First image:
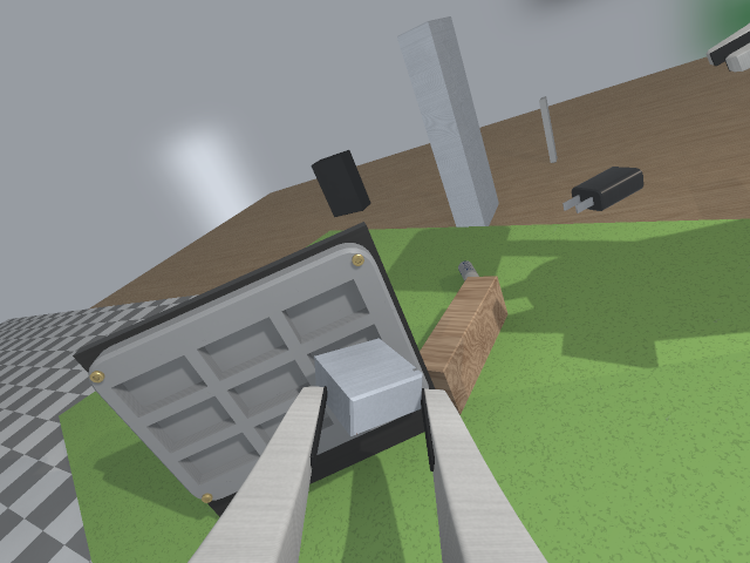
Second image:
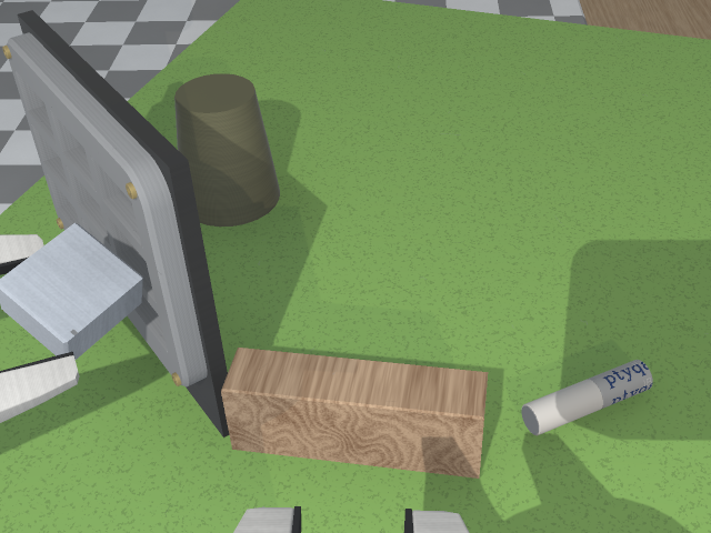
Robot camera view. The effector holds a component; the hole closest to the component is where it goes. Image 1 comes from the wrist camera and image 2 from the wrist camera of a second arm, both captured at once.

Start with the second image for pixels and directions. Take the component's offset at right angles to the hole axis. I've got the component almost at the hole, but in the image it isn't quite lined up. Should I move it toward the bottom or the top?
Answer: bottom
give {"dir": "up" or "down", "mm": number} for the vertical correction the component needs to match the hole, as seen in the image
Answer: {"dir": "down", "mm": 1}
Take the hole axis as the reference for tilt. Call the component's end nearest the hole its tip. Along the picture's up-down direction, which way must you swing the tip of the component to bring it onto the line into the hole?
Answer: Downward
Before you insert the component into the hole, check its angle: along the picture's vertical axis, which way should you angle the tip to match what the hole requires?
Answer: Down
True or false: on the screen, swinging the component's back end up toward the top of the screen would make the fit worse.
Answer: False
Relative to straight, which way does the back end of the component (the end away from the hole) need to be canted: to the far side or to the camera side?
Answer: Far side
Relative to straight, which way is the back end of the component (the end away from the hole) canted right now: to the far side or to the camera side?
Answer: Camera side
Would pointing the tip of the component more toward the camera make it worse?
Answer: No
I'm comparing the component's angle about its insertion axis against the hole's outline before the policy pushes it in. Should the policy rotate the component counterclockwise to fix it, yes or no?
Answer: Yes.
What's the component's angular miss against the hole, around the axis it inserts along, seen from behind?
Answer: 22.7 degrees clockwise
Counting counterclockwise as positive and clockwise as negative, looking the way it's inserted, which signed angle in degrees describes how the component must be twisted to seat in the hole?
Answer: 22.7°
